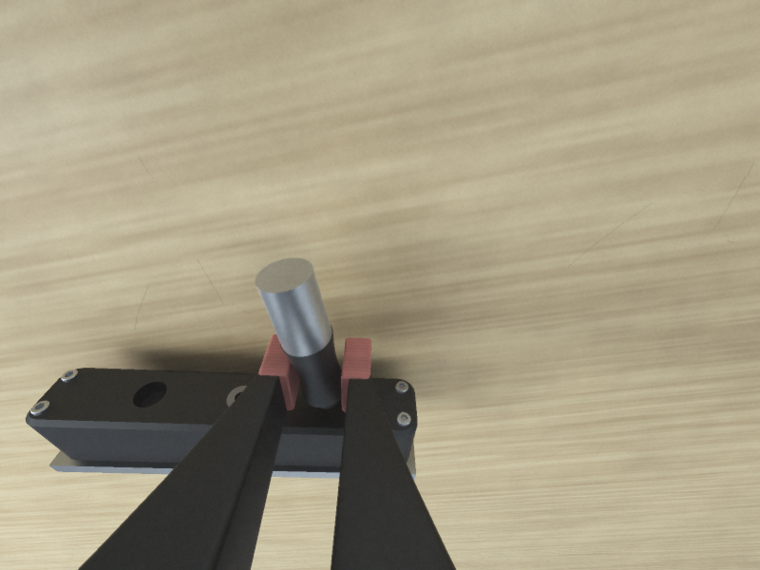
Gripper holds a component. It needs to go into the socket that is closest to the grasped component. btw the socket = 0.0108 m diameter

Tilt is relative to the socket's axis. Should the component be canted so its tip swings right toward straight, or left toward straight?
Left

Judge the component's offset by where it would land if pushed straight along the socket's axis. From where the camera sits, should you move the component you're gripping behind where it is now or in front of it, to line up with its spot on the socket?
Behind

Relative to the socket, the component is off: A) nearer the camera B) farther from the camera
A

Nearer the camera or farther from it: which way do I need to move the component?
Farther from it.
